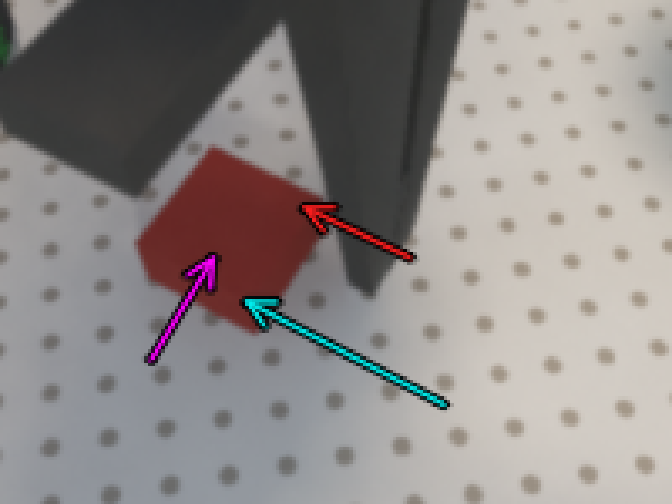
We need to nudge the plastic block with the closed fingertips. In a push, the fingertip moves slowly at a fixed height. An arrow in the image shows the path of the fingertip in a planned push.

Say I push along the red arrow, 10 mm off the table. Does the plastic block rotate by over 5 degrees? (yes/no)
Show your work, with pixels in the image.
The push goes from (410, 257) to (305, 207).
In the image, it goes mostly left.
The center of mass is at (233, 238). Projected to the push's height, it's at (232, 232).
The push's line passes above the center of mass.
Pushing left, above the center of mass, turns it counterclockwise.
Answer: yes
